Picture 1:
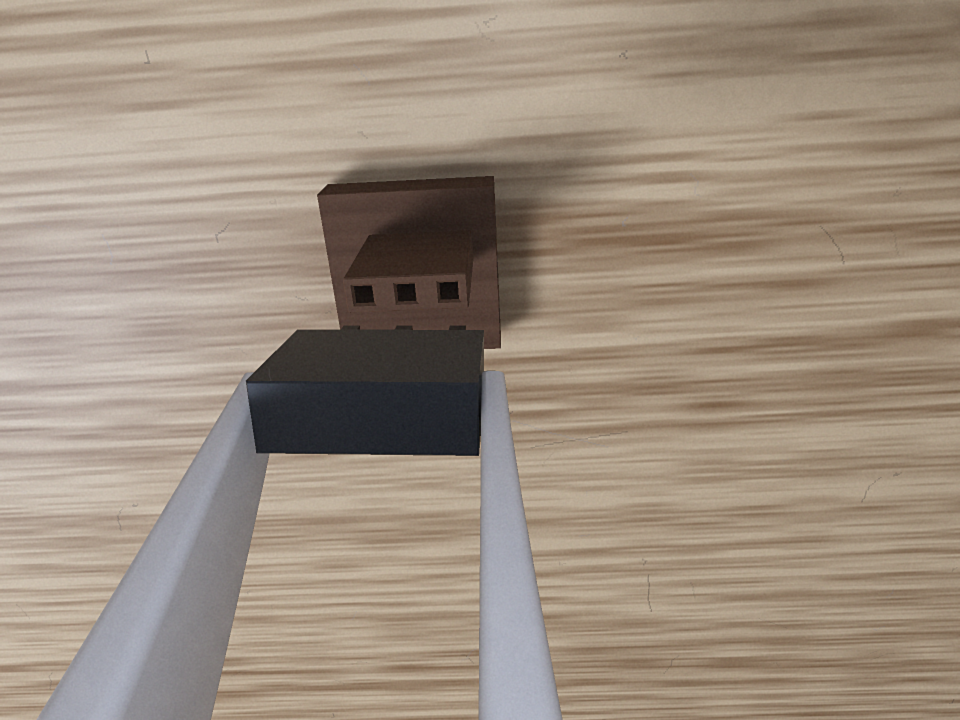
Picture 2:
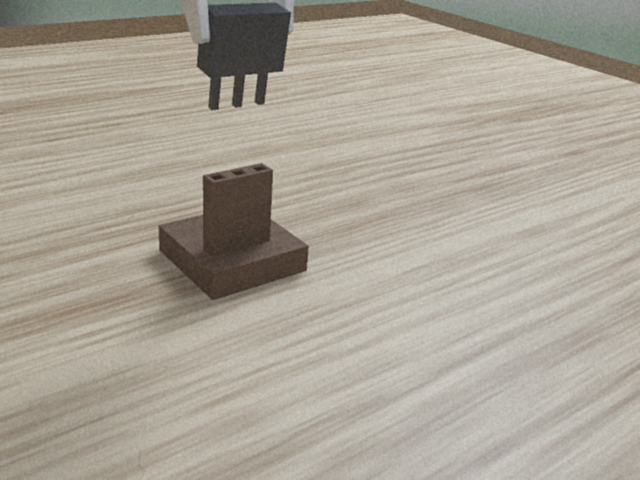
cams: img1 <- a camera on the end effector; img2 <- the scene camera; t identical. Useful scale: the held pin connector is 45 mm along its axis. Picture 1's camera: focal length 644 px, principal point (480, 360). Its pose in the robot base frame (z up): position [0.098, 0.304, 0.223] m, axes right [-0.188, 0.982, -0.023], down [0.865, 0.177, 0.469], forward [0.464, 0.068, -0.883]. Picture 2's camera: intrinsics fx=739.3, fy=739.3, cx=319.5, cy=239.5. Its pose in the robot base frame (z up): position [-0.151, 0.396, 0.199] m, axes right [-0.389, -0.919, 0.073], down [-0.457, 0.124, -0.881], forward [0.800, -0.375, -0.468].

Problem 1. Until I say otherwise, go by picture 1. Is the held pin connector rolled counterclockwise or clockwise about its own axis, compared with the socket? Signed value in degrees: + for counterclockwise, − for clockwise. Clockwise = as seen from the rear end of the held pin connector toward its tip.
-2.5
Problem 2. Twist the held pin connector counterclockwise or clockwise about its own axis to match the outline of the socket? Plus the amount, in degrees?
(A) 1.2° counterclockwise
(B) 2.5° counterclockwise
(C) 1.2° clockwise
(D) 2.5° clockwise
B
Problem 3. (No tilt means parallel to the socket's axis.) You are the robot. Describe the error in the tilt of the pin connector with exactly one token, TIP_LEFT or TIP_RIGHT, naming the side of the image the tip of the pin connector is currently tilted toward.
TIP_RIGHT
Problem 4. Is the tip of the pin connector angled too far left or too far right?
Too far right
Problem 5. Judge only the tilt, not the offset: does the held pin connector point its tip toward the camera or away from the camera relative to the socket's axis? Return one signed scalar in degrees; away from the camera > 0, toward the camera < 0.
6.9
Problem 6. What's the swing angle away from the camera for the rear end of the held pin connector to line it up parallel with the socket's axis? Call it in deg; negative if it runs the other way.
6.9
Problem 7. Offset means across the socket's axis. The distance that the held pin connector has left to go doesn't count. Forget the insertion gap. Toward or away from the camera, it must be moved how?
Away from the camera
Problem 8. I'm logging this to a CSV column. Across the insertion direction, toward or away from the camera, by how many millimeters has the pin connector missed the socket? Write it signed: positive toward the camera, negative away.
6
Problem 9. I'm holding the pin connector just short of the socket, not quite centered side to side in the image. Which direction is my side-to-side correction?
Leftward.
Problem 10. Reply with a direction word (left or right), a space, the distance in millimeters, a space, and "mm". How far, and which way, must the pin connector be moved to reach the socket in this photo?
left 3 mm
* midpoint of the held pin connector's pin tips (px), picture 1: (405, 333)
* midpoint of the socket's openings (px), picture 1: (406, 293)
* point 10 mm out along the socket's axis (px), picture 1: (401, 307)
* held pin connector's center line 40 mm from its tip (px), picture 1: (370, 406)
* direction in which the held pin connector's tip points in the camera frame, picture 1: [0.04, -0.35, 0.94]
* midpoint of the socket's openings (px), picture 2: (238, 172)
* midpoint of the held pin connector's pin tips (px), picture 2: (236, 105)
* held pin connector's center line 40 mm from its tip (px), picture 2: (245, 20)
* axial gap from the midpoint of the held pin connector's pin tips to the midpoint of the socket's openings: 36 mm
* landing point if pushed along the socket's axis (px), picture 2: (235, 177)
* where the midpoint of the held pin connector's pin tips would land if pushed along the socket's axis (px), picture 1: (421, 277)
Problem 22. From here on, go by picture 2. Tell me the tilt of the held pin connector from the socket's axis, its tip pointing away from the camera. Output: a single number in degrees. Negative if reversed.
6.3
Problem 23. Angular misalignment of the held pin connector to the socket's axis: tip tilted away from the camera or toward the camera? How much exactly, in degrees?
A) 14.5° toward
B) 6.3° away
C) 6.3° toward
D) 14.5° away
B
